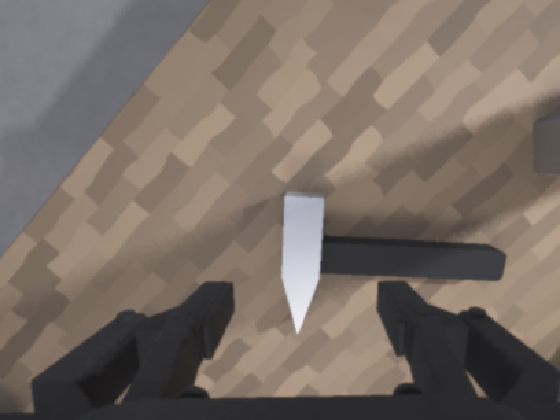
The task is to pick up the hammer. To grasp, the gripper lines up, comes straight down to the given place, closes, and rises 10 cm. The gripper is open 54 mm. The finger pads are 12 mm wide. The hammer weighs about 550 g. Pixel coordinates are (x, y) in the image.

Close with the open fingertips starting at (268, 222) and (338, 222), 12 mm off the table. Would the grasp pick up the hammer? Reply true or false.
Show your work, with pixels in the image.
Way in: clear.
The fingers overlap it by 16 mm from their tips.
Width at the pads: 27 mm
Once gripped, the pads press on it head-on.
Weight: about 550 g
Center of mass: (311, 250), 23 mm horizontally from the middle of where it's gripped
The pads can hold that.
Answer: true
